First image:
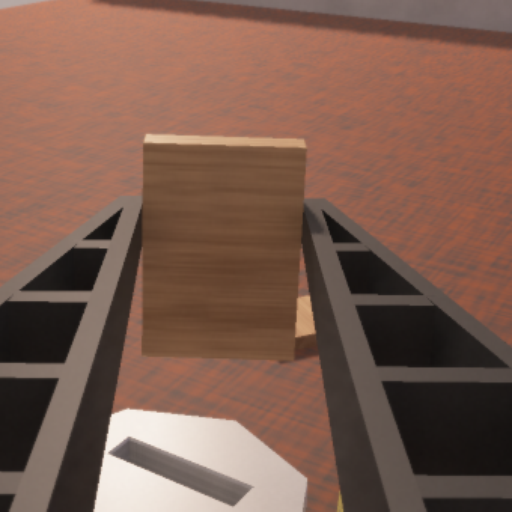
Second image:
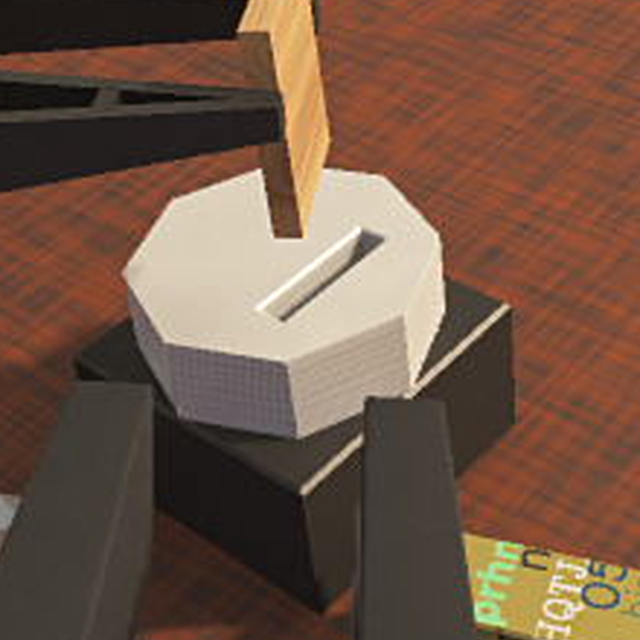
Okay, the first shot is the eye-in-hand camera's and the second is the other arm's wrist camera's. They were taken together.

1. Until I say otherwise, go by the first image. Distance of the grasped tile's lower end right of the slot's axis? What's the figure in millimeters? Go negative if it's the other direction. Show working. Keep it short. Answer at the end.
Leading end at (218, 352), slot at (178, 469)
Gap along the axis ≈ 26.5 mm
Pushed straight in, it lands at (216, 469)
Its miss has a component of 38.1 px right
Scale that way ≈ 4.96 px/mm
Offset = 38.1 / 4.96 = 7.7 mm
Final answer: 7.7
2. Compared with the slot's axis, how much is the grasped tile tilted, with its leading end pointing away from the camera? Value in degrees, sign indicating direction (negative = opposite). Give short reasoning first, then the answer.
If it were straight, the grasped tile would be seen about 61° from end-on
It's seen about 60° from end-on
Its back end leans 61 - 60 = 1° closer to the camera, so its leading end points farther from the camera
Final answer: 1
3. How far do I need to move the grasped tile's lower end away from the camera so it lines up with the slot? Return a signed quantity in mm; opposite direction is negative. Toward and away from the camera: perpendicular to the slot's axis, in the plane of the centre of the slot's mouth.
0.0
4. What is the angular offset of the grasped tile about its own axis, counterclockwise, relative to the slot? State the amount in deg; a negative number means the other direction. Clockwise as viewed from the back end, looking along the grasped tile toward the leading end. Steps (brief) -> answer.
Across its leading end, its midline runs from (142, 350) to (292, 354)
Matched to the slot, that would run from (157, 330) to (283, 375)
So it's rolled about 32° counterclockwise
Final answer: 32
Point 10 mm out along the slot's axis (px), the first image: (178, 426)
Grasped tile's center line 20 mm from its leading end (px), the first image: (221, 257)
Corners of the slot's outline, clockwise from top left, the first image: (110, 453), (129, 437), (250, 487), (233, 505)
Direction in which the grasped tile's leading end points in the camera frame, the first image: [-0.03, 0.95, 0.31]
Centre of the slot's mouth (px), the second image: (323, 272)
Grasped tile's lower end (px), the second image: (302, 188)
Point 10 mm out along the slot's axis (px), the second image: (318, 232)
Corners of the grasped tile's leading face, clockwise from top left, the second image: (302, 141), (329, 141), (303, 238), (273, 238)
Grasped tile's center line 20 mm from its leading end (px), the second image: (288, 97)
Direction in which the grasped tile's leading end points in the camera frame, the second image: [0.08, 0.80, 0.59]
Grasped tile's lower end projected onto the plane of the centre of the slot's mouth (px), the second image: (317, 298)
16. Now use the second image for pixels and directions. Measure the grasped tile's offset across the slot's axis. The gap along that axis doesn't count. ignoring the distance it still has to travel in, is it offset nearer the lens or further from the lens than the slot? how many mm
nearer the lens, 7.5 mm
